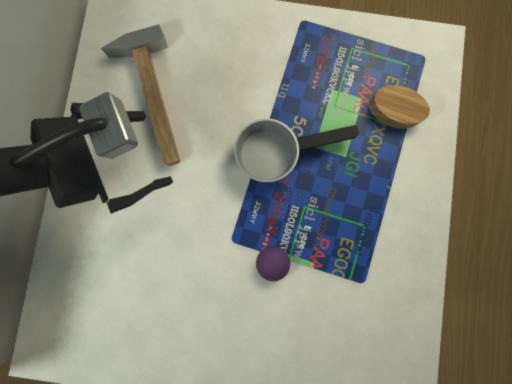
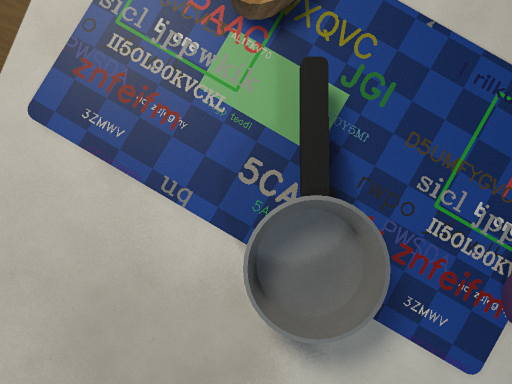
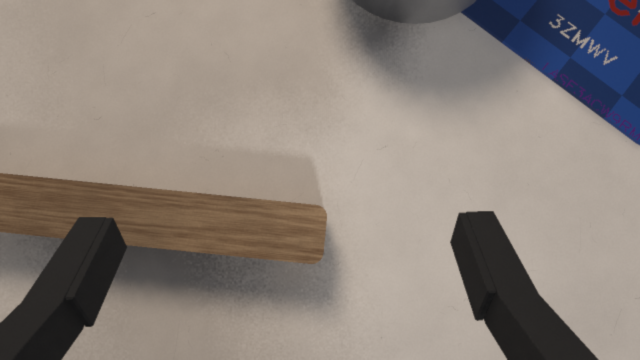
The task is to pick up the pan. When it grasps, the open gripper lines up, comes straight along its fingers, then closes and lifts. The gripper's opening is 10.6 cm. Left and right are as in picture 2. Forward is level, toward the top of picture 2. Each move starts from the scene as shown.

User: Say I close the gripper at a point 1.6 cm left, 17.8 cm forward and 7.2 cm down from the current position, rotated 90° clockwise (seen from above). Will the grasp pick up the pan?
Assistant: No.

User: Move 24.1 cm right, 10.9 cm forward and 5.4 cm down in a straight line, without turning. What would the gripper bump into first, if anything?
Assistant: Nothing

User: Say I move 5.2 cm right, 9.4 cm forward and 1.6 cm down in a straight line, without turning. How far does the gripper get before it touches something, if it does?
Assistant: All the way

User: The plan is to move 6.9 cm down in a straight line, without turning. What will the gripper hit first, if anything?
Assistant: The hammer
